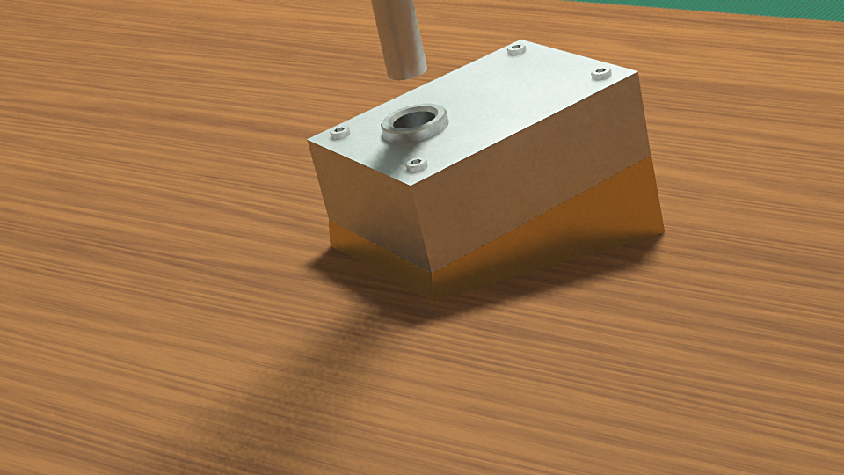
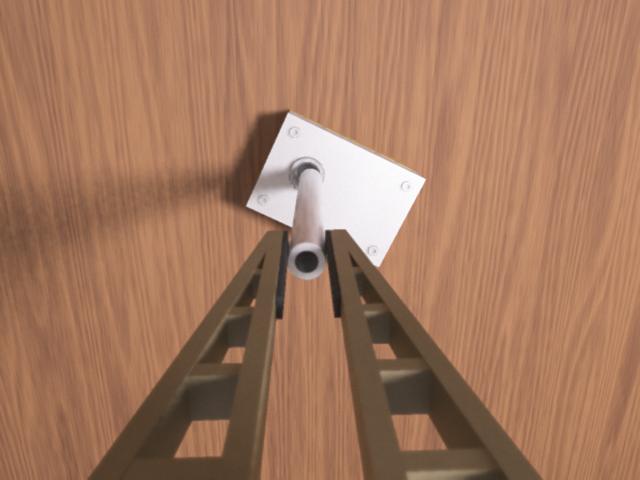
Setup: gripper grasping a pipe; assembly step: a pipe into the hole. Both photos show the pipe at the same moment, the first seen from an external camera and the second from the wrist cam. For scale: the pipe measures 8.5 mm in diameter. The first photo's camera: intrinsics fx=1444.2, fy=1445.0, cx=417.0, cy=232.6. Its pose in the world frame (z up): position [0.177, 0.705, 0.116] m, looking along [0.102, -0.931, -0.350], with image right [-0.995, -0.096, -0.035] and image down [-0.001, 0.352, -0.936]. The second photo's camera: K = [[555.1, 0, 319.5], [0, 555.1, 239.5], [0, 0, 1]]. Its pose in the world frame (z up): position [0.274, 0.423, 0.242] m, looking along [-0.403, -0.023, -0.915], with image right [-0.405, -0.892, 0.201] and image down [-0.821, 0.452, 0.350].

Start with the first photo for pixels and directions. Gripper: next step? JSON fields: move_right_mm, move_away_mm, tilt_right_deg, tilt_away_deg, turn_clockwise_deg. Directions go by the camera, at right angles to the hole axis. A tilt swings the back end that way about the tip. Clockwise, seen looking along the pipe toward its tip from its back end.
{"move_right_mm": -1.0, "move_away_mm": -1.2, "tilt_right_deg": -1, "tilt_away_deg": 1, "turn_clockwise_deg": 0}
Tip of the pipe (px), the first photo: (407, 71)
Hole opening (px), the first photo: (413, 117)
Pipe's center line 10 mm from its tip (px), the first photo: (397, 27)
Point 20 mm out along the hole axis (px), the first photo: (392, 29)
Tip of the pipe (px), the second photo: (310, 179)
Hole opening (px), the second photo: (306, 175)
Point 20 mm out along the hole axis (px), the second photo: (305, 184)
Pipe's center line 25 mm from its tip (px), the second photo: (309, 193)
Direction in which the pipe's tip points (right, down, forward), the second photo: [-0.01, -0.29, 0.96]
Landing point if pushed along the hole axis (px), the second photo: (310, 175)
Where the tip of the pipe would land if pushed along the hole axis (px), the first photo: (417, 113)
